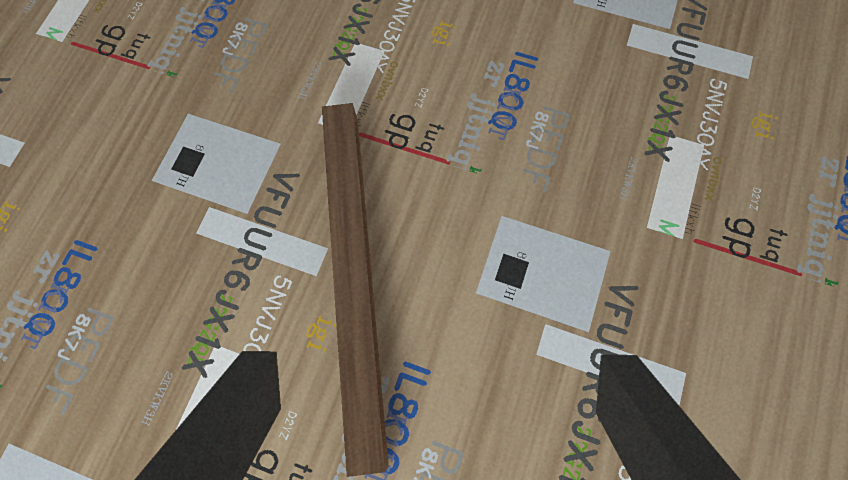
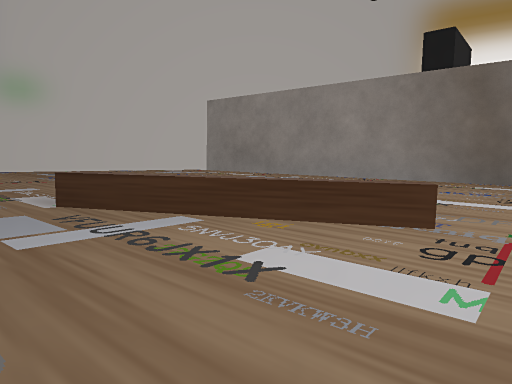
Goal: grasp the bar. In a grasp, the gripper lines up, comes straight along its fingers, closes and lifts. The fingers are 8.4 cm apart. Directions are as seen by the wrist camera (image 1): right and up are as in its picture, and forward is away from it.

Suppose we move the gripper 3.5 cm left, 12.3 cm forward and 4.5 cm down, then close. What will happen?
It's held firmly, and lifts cleanly.

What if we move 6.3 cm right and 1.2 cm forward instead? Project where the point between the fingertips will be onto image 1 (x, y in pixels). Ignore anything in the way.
[652, 367]

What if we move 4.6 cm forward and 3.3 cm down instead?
[433, 434]

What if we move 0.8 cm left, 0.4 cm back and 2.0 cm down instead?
[406, 459]

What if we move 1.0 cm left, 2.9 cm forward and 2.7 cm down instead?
[405, 438]

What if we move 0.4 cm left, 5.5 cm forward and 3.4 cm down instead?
[422, 429]

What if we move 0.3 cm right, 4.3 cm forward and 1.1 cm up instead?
[443, 313]

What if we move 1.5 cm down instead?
[437, 433]
